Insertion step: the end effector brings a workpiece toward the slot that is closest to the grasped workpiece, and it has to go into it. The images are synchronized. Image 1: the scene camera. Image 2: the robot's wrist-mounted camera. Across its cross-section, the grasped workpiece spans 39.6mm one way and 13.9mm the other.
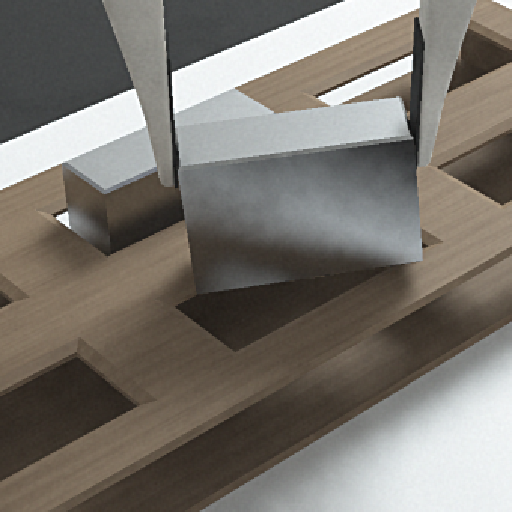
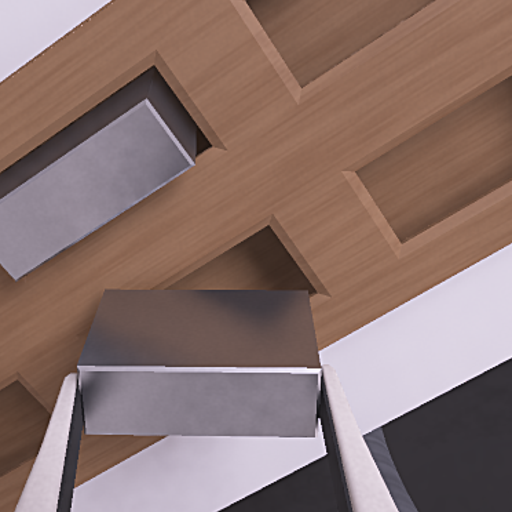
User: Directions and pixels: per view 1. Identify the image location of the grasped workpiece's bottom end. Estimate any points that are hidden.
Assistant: (306, 257)

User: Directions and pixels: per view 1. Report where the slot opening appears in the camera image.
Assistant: (302, 269)

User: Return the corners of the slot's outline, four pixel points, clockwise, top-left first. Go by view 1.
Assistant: (169, 299), (362, 200), (428, 242), (235, 347)

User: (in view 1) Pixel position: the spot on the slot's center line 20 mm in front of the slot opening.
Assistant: (297, 175)

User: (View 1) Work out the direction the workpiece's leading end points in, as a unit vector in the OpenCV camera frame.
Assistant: [0.04, 0.86, 0.52]

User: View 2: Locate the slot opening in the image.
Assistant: (201, 317)

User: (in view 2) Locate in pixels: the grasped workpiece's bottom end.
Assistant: (206, 319)

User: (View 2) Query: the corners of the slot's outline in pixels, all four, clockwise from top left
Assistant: (87, 338), (269, 226), (318, 295), (141, 398)

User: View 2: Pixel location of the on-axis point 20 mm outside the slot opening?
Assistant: (201, 378)

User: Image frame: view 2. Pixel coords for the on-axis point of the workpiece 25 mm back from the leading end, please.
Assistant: (199, 398)

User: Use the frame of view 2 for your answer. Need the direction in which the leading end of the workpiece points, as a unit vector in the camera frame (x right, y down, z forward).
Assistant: [0.04, -0.38, 0.92]

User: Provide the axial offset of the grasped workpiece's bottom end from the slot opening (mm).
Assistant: 2 mm

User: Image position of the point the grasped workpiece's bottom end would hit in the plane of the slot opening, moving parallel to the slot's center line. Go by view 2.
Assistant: (206, 313)

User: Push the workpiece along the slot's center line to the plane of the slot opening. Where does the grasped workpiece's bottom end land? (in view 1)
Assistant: (307, 266)

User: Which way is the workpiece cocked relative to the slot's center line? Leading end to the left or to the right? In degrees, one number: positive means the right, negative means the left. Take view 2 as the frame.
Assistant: 3.0

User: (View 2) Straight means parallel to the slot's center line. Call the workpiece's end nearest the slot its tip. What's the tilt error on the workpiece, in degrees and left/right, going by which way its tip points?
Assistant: 3.0° right

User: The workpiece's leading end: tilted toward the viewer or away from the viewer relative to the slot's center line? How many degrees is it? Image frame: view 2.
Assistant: Away, 0.6°

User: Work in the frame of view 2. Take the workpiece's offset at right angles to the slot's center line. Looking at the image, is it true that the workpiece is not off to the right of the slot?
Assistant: No

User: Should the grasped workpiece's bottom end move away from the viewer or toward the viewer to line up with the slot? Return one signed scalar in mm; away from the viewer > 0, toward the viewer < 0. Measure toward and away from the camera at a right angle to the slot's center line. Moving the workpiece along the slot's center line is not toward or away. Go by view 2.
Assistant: 1

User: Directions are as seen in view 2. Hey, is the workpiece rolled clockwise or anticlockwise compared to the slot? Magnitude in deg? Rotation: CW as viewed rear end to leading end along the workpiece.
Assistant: Clockwise, 33.4°

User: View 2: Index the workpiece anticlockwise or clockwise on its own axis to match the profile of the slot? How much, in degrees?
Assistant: Anticlockwise, 33.4°
